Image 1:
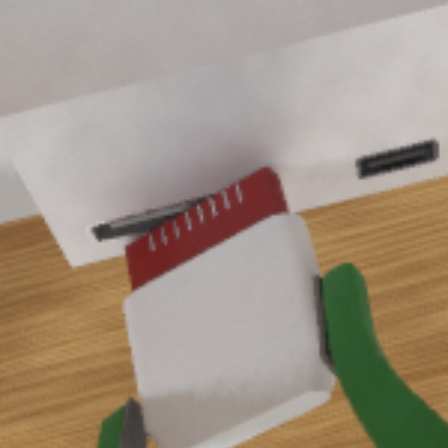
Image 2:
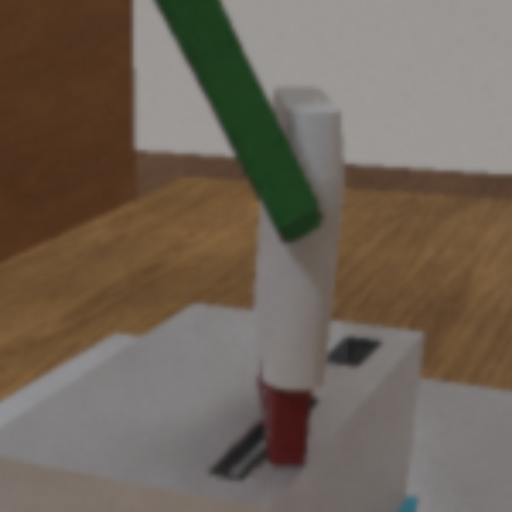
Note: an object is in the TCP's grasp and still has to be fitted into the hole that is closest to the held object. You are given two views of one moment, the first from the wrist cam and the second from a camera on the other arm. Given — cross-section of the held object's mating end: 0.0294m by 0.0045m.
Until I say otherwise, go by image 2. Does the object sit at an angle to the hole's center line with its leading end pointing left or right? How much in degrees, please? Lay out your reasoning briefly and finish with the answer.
Leading end at [279, 422]
30 mm back along its center line: [298, 183]
If it were straight, that would be at [291, 184]
The difference has a component of 7.5 px right
At about 8.47 px/mm, that's 7.5 / 8.47 = 0.9 mm
Its back end leans asin(0.9 / 30) = 2° that way, so its leading end points left
So: 2° left
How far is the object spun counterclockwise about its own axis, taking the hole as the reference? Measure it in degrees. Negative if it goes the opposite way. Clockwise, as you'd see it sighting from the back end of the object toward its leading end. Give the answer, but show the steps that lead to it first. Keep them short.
Across its leading end, its midline runs from [262, 422] to [296, 423]
Matched to the hole, that would run from [263, 419] to [295, 425]
So it's rolled about 24° counterclockwise
So: +24
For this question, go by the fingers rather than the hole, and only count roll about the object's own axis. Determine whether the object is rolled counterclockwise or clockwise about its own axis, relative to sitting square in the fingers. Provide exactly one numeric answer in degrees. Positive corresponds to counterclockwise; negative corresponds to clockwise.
+1
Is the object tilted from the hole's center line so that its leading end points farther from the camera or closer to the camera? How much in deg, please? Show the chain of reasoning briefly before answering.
Leading end at [279, 422]
30 mm back along its center line: [298, 183]
If it were straight, that would be at [291, 184]
The difference has a component of 1.0 px farther from the camera
At about 1.63 px/mm, that's 1.0 / 1.63 = 0.6 mm
Its back end leans asin(0.6 / 30) = 1° that way, so its leading end points closer to the camera
So: 1° closer
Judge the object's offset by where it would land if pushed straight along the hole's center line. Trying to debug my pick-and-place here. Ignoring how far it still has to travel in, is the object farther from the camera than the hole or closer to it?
Farther
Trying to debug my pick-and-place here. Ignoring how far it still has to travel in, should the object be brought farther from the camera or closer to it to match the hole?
Closer
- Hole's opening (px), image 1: [180, 213]
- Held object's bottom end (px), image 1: [199, 211]
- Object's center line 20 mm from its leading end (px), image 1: [223, 315]
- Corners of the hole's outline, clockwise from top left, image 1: [89, 226], [265, 183], [269, 199], [97, 242]
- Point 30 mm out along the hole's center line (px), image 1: [209, 373]
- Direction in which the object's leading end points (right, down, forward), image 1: [-0.21, -0.81, 0.56]
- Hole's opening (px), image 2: [268, 433]
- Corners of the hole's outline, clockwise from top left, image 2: [205, 473], [289, 394], [322, 399], [242, 480]
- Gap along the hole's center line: 0.5 mm
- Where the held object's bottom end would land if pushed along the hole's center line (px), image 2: [279, 425]
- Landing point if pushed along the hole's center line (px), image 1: [199, 209]
